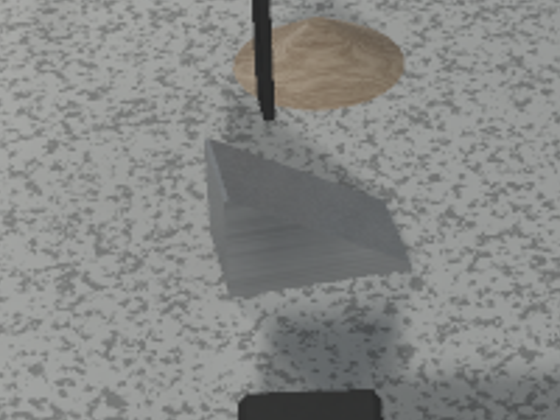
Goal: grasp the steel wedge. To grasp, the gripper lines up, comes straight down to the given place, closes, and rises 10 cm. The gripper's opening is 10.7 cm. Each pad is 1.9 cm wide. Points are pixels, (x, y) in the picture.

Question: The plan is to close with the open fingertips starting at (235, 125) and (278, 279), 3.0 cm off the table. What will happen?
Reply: It's held firmly, and lifts cleanly.
